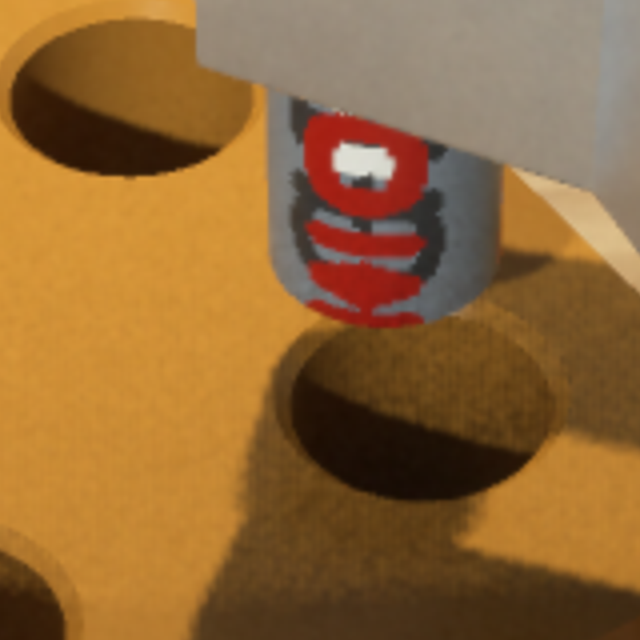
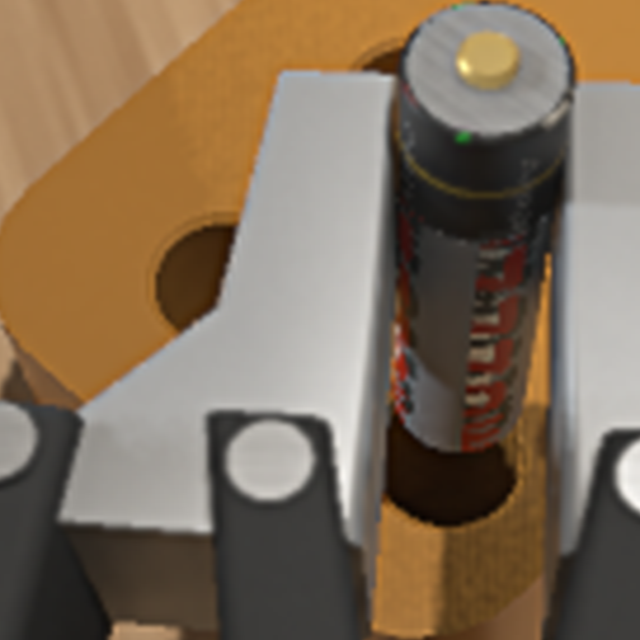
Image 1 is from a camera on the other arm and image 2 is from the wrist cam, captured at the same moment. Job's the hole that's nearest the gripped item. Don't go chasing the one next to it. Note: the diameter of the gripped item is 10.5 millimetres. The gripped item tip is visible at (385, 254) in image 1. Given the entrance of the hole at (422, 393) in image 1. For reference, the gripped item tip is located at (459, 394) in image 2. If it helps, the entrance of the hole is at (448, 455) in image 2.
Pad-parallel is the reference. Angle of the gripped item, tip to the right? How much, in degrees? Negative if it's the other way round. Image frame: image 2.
-1
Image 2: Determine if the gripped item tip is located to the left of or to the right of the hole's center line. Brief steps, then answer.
Tip at (459, 394), hole at (448, 455)
Gap along the axis ≈ 7.6 mm
Pushed straight in, it lands at (458, 432)
Its miss has a component of 9.1 px to the right
Scale that way ≈ 12.04 px/mm
Offset = 9.1 / 12.04 = 0.8 mm
Answer: right
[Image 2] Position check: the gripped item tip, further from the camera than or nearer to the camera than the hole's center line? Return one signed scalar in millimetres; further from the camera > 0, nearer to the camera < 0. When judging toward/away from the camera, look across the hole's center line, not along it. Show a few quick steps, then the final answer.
Image 2: tip at (459, 394), hole at (448, 455)
Image 1: tip at (385, 254), hole at (422, 393)
Let g be the gap along the axis, d the offset away from image 2's camera, and s the offset to the right in image 2
s ≈ 0.8 mm
In image 2 it looks 4.9 mm out along the axis: 0.39 g + 0.92 d - 0.01 s = 4.9
In image 1 it looks 6.2 mm out along the axis: 0.7 g + 0.2 d + 0.69 s = 6.2
Solving: g = 7.4 mm, d = 2.2 mm
Answer: +2.2
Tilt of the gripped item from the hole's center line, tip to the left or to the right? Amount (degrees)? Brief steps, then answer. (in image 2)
Tip at (459, 394)
30 mm back along its center line: (477, 194)
If it were straight, that would be at (466, 197)
The difference has a component of 11.1 px to the right
At about 15.38 px/mm, that's 11.1 / 15.38 = 0.7 mm
Its top leans asin(0.7 / 30) = 1° that way, so its tip points to the left
Answer: left, 1°
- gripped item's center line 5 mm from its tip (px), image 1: (385, 171)
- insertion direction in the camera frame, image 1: [-0.07, 0.72, 0.69]
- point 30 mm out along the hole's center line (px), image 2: (452, 281)
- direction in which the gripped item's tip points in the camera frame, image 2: [0.00, 0.61, 0.80]
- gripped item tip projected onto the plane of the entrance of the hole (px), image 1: (383, 372)
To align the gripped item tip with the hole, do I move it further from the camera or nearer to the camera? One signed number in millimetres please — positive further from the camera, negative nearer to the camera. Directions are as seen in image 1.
-1.3
